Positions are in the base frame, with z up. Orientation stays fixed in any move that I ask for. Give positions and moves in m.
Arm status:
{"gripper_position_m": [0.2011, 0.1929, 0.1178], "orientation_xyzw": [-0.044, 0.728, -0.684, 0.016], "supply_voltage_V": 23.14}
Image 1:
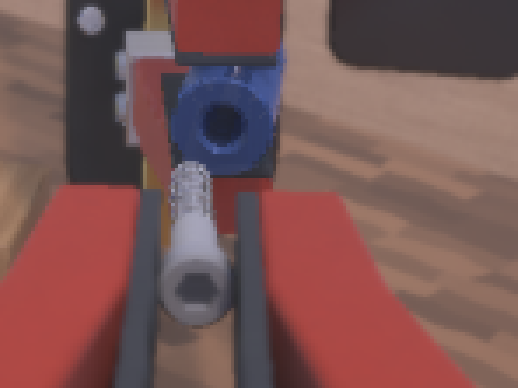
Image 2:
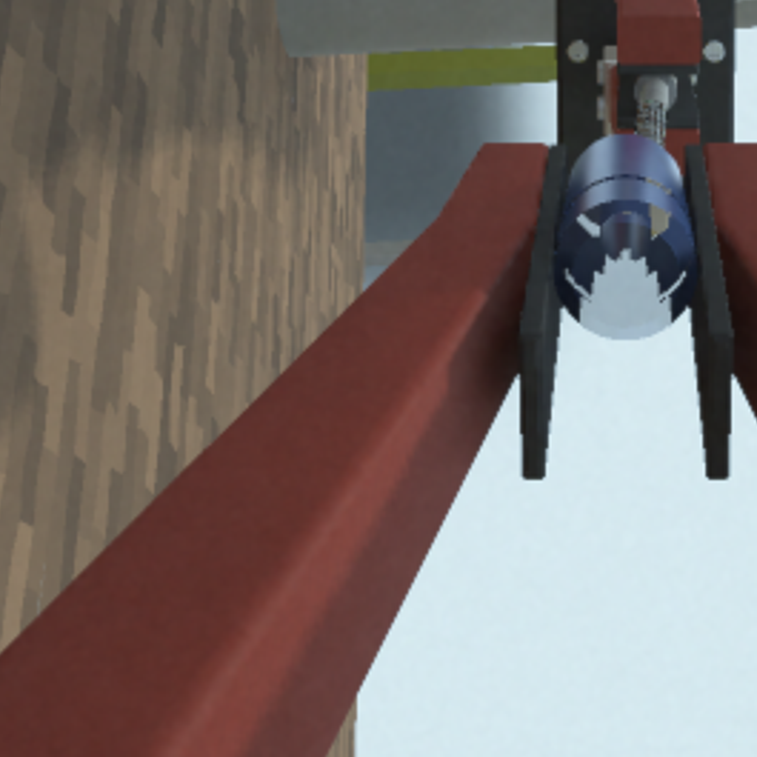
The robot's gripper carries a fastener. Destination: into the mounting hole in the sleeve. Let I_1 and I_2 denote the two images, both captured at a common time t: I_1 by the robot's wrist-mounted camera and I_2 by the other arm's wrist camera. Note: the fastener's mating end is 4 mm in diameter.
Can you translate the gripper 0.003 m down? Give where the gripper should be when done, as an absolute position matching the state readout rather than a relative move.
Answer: [0.2011, 0.1929, 0.1148]
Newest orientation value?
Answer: [-0.044, 0.728, -0.684, 0.016]
